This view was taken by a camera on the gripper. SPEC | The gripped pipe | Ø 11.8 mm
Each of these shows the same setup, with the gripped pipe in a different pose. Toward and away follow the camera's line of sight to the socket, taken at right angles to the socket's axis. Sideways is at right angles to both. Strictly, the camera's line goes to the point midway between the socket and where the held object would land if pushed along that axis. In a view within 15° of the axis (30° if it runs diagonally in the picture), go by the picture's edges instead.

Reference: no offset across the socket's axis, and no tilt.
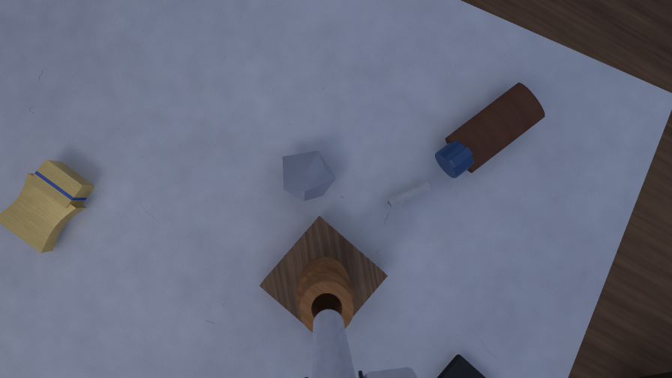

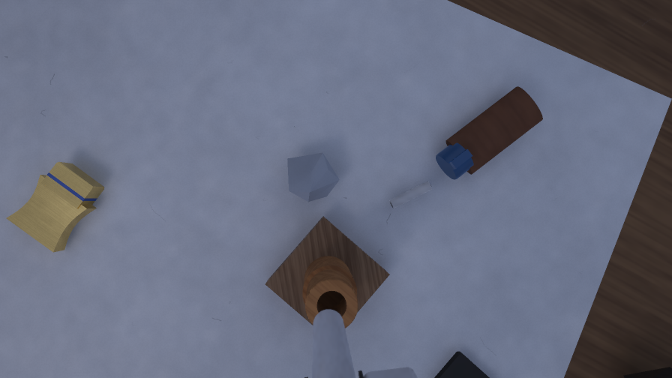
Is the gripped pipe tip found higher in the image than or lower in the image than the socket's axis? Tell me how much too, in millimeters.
higher, 0.5 mm
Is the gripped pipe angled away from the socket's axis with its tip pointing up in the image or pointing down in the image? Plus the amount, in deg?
0 degrees
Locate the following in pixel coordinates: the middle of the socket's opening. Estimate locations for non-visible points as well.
(331, 305)

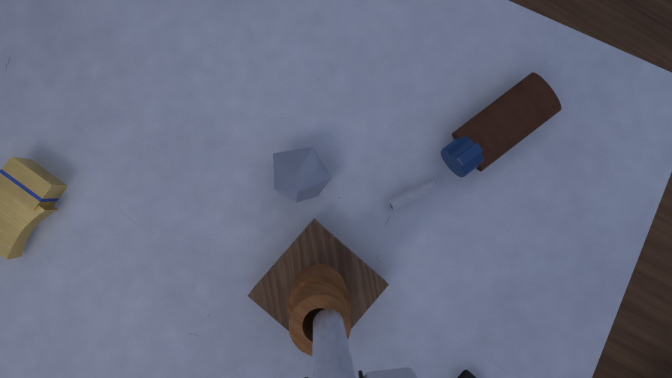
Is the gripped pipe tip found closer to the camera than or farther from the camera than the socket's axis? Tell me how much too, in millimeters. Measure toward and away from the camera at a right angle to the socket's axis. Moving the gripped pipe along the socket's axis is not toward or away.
closer, 0.6 mm
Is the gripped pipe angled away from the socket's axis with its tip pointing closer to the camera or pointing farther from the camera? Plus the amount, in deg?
0 degrees
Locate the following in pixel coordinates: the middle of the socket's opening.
(320, 325)

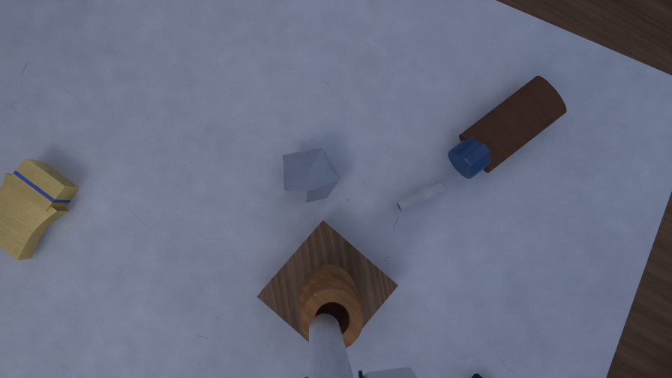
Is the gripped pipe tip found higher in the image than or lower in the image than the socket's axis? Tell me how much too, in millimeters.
lower, 3.3 mm
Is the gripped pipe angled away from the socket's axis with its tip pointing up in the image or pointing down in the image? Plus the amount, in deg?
up, 1 degree
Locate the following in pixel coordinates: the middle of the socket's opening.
(332, 320)

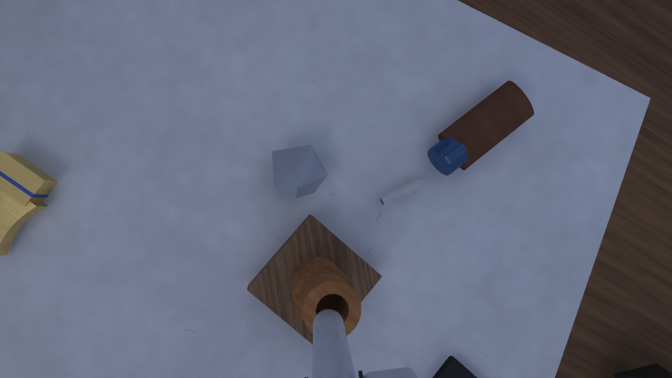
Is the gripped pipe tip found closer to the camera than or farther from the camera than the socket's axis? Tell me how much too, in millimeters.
farther, 1.1 mm
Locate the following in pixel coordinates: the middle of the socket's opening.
(332, 310)

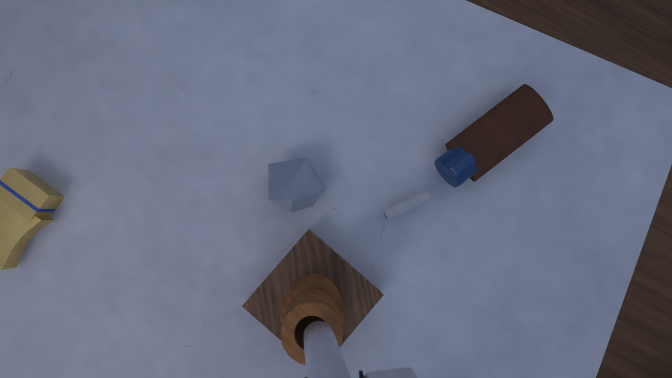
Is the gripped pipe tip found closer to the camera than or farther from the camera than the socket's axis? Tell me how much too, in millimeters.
farther, 0.9 mm
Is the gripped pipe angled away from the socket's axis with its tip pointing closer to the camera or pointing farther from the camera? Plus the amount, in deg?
farther, 2 degrees
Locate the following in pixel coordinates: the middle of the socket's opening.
(311, 333)

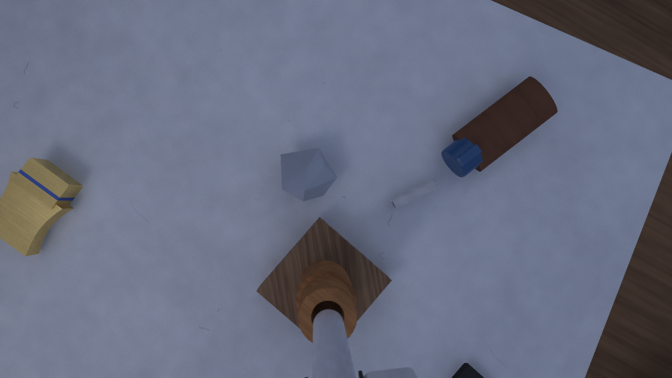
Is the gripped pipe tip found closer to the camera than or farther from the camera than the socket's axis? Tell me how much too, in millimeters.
0.0 mm
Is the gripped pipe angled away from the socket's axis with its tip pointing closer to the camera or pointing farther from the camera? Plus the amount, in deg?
0 degrees
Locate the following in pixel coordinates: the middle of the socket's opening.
(327, 317)

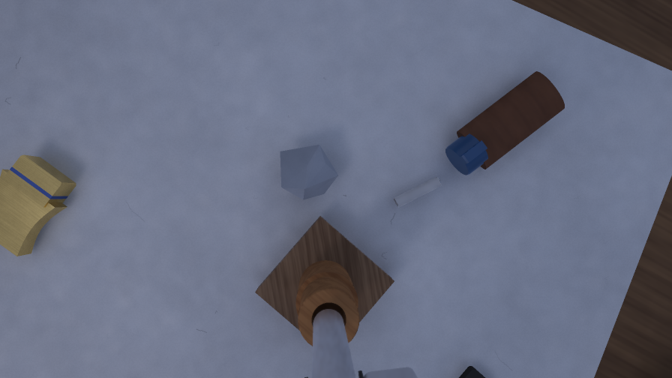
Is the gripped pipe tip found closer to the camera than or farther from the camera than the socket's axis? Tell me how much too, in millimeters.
farther, 0.8 mm
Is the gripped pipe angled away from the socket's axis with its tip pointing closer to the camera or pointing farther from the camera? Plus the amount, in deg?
0 degrees
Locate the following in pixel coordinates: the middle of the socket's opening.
(328, 319)
